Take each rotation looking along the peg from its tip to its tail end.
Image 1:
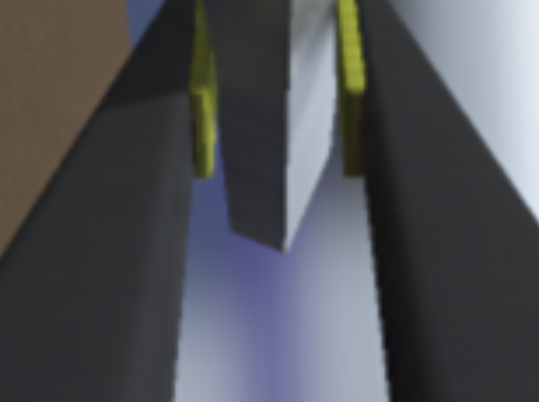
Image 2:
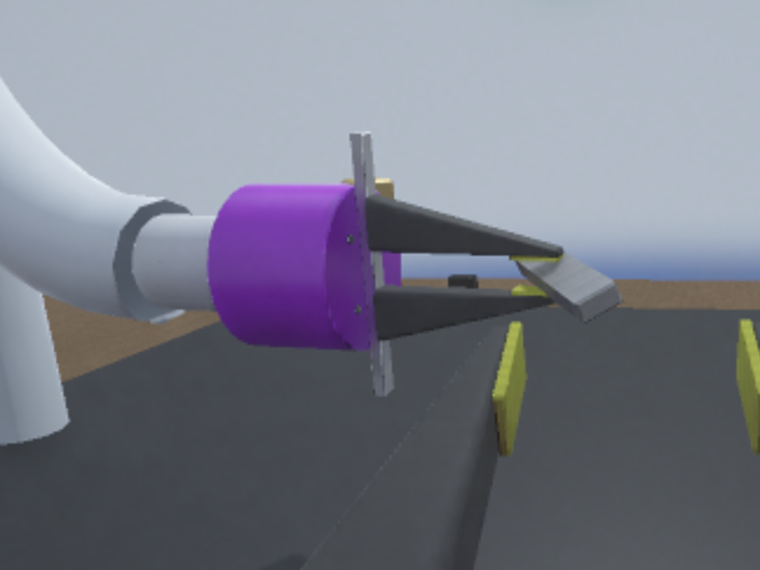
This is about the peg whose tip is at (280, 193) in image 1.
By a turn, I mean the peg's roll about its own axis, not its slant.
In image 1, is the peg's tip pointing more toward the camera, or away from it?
Away
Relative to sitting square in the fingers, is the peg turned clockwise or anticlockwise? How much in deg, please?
Anticlockwise, 24°
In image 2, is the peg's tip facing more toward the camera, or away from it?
Toward
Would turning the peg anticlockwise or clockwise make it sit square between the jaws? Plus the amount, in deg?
Clockwise, 24°
